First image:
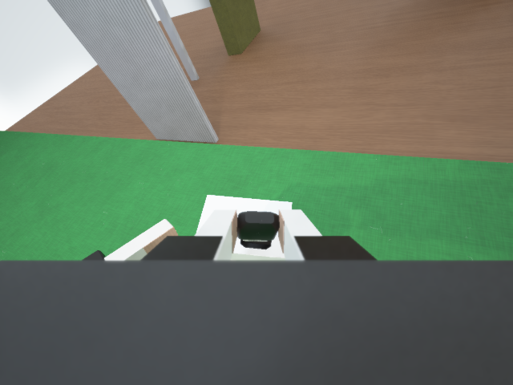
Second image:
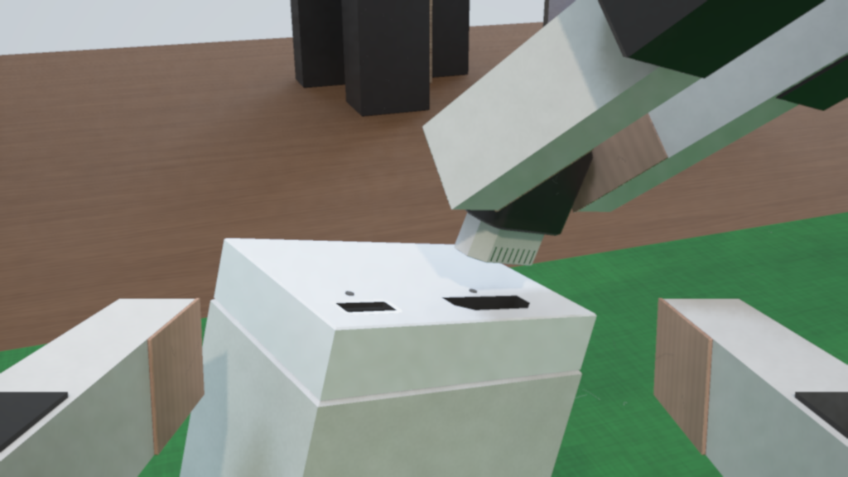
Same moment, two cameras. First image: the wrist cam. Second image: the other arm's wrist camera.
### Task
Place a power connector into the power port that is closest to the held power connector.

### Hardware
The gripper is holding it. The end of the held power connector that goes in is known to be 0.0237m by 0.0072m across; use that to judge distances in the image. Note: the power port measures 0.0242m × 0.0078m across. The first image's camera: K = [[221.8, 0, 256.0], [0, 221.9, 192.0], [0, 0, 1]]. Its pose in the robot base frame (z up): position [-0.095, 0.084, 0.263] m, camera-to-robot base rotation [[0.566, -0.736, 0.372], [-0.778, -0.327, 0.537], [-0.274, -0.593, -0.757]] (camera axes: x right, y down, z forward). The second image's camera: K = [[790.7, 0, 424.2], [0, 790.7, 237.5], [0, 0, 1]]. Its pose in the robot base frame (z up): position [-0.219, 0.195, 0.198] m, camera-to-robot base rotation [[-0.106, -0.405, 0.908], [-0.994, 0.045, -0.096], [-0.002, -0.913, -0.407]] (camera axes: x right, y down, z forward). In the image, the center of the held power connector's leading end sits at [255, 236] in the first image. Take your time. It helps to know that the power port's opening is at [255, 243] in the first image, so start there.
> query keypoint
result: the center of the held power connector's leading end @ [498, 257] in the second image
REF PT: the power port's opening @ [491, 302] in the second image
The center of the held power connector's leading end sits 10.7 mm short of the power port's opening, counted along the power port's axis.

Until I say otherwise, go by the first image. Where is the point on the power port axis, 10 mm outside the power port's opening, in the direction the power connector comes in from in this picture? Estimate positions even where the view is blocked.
[255, 238]

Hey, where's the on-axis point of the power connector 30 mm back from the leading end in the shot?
[258, 219]

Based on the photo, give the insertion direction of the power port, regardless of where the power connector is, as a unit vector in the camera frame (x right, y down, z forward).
[-0.01, 0.59, 0.81]

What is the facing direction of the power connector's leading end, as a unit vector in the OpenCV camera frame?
[-0.08, 0.51, 0.86]

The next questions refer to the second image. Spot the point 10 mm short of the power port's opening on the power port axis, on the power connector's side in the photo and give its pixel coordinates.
[502, 262]

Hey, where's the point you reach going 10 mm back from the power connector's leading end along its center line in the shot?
[514, 217]

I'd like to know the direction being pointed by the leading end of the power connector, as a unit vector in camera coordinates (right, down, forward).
[-0.34, 0.91, 0.25]

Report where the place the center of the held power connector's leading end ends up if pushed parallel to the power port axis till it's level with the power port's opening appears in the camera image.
[486, 301]

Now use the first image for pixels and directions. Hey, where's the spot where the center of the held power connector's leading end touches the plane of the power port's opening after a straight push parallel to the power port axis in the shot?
[255, 242]

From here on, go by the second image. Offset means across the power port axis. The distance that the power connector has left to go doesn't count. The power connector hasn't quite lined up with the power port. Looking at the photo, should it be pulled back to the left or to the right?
It should be pulled back to the right.

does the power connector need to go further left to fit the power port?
no

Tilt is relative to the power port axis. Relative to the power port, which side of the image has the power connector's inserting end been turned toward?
Left

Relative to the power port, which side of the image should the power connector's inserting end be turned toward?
Right

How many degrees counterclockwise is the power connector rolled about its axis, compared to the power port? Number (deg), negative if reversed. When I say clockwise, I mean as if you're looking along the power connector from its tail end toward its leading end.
6

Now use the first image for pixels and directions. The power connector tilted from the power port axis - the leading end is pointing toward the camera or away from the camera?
Away

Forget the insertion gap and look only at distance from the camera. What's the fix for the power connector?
Move it toward the camera.
